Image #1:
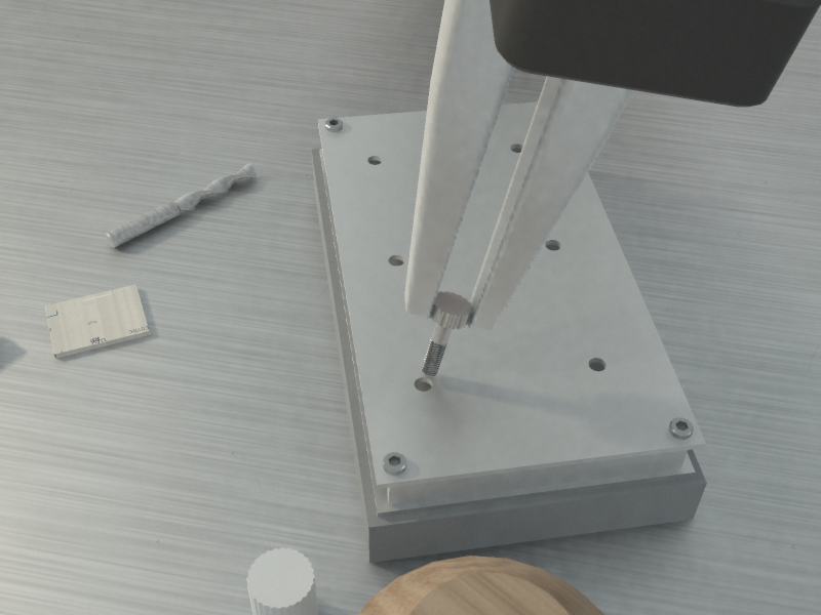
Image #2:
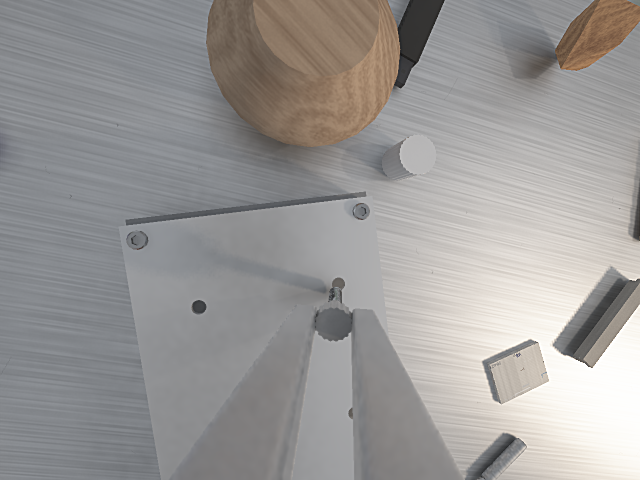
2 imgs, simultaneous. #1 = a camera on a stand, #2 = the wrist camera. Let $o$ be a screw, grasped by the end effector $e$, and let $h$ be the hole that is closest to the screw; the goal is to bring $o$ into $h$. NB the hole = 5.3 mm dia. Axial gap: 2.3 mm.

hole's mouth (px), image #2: [338, 284]
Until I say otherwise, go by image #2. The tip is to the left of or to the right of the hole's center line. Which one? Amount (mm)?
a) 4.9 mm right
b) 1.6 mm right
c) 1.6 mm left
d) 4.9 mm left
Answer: c
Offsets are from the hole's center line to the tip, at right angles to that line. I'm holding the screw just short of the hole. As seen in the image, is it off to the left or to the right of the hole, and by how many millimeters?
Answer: To the left, 1.6 mm
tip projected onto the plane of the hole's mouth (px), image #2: [334, 291]
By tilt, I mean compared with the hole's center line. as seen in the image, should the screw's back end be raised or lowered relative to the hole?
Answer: it should be raised.
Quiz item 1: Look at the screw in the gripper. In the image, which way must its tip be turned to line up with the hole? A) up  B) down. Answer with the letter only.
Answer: B
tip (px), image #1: [428, 372]
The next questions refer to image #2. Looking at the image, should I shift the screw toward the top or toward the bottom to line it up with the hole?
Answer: Shift it toward the top of the image.
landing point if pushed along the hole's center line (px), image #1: [428, 377]
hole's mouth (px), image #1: [423, 384]
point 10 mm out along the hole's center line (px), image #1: [424, 361]
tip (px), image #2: [335, 292]
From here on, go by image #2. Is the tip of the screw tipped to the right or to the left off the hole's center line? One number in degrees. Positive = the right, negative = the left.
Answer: 14.5
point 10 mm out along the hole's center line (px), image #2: [345, 289]
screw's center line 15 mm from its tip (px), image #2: [334, 310]
